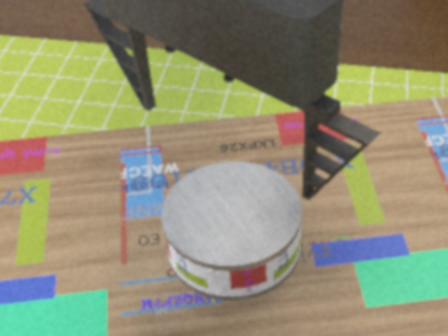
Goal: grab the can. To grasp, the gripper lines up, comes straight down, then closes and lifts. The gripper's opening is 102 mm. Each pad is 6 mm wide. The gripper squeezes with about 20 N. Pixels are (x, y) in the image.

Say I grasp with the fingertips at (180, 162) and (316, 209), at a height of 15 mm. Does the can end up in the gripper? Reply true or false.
false
